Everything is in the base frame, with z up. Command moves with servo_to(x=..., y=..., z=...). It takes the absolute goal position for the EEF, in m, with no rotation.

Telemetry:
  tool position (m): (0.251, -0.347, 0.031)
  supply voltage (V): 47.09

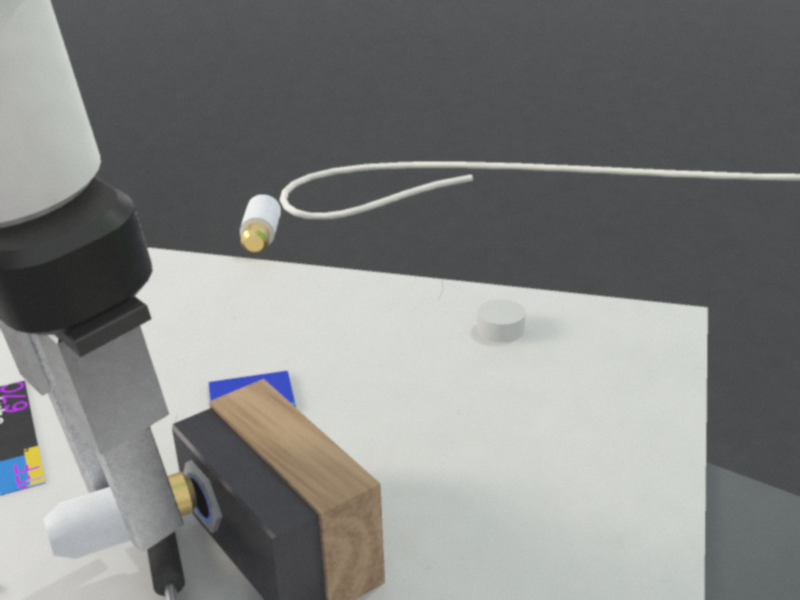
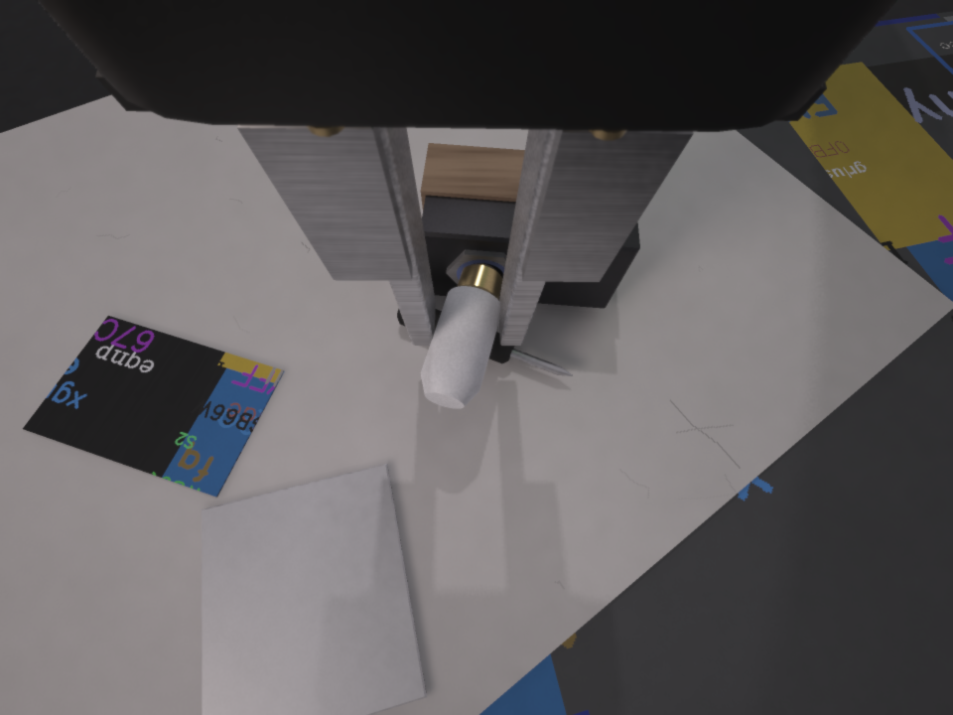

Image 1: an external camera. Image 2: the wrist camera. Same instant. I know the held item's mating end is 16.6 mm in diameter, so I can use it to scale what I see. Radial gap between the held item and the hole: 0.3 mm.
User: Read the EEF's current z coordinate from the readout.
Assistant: 0.031

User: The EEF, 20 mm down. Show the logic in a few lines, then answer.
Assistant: Now at (0.251, -0.347, 0.031)
Move by (0.000, 0.000, -0.020)
x: 0.251 + 0.000 = 0.251
y: -0.347 + 0.000 = -0.347
z: 0.031 - 0.020 = 0.011
Answer: servo_to(x=0.251, y=-0.347, z=0.011)
